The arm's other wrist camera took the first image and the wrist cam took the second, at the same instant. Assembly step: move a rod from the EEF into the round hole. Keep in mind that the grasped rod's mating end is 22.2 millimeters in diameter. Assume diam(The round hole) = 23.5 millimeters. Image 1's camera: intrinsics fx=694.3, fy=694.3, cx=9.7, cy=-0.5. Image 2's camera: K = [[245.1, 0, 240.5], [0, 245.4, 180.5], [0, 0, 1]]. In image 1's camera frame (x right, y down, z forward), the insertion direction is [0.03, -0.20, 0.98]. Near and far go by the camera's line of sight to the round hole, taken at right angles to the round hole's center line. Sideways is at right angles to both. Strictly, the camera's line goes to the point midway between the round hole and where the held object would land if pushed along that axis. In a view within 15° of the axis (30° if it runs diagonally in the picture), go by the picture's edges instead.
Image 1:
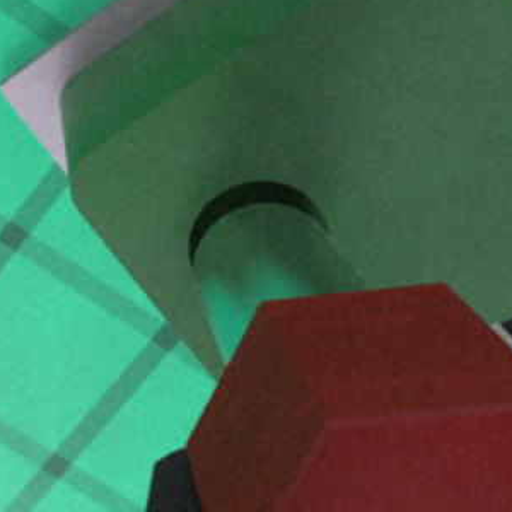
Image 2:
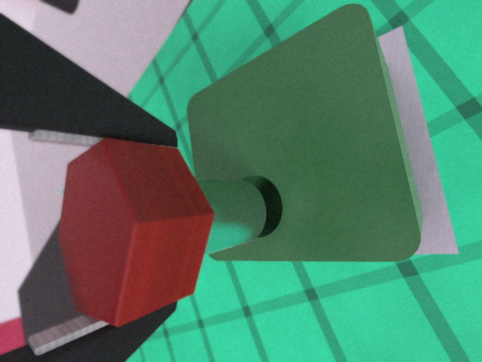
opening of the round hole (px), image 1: x=258, y=245
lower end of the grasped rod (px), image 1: x=263, y=269
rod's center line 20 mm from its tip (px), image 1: x=315, y=355
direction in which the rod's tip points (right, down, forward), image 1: [0.03, -0.17, 0.98]
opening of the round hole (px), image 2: x=254, y=206
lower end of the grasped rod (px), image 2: x=240, y=211
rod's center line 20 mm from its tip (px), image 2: x=197, y=217
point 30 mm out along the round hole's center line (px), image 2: x=194, y=214
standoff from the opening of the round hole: 7.6 mm
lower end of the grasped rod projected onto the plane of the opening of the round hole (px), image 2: x=252, y=209
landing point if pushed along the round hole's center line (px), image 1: x=248, y=243
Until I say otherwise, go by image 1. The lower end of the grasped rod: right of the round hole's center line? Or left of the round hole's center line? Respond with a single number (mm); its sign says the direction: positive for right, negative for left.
-1.2
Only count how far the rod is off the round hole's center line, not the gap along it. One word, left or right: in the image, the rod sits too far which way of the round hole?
left
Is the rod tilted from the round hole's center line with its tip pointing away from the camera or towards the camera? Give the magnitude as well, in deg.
1.3° away
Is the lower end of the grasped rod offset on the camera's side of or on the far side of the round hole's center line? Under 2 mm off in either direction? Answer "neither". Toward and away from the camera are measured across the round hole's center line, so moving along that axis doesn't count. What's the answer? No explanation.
neither
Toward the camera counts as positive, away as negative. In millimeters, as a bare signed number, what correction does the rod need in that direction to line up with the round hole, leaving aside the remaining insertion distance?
-1.3
